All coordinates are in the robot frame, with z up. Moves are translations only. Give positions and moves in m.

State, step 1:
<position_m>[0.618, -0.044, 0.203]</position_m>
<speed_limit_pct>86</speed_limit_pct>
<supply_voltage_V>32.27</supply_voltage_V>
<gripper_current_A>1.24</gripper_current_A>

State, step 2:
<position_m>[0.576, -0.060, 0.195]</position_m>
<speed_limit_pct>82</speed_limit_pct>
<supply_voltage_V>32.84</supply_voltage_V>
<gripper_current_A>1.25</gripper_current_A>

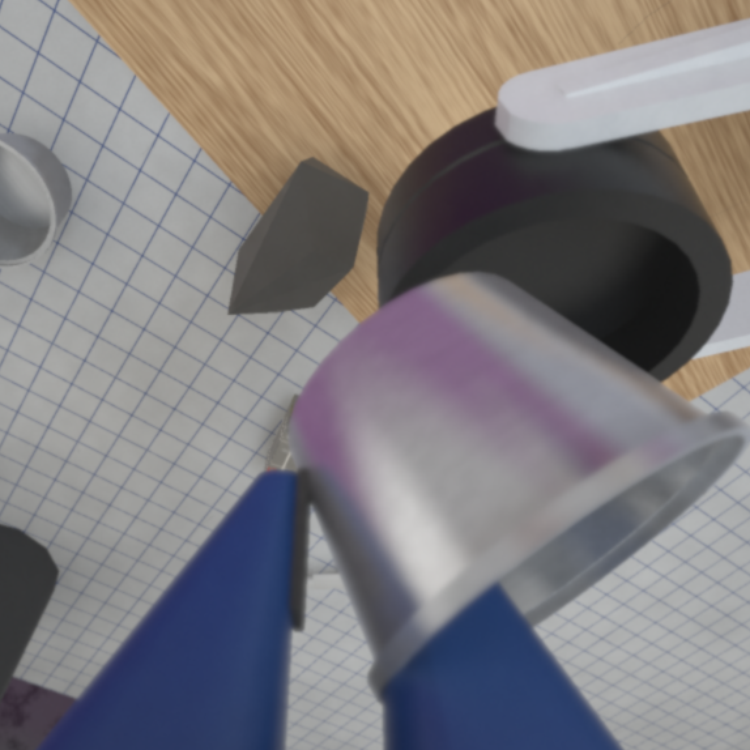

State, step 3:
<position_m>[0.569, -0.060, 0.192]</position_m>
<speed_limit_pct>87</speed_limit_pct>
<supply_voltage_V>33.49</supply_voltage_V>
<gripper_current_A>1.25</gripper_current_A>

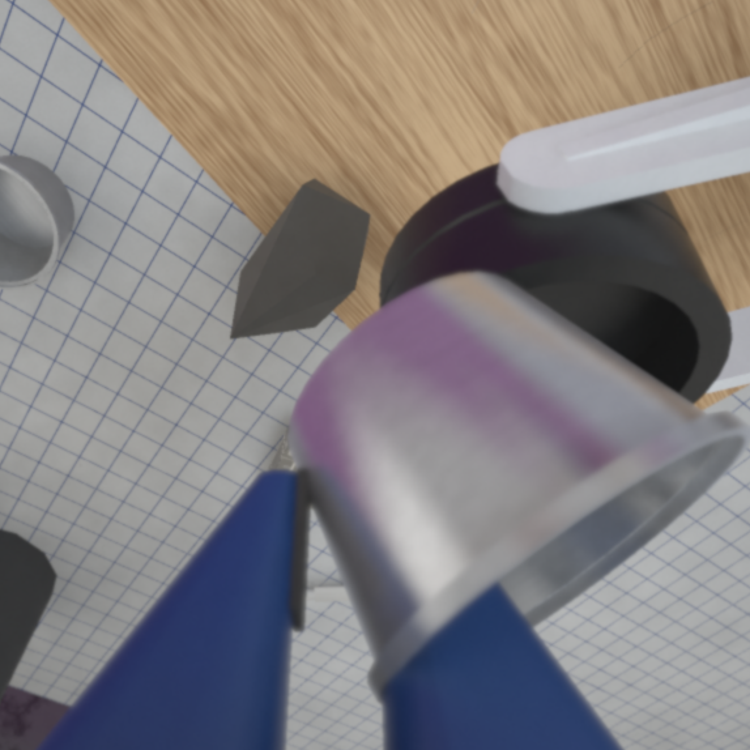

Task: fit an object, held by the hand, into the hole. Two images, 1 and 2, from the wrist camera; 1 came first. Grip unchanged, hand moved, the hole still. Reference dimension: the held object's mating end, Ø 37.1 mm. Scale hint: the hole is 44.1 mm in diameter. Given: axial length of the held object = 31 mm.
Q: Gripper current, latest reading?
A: 1.25 A
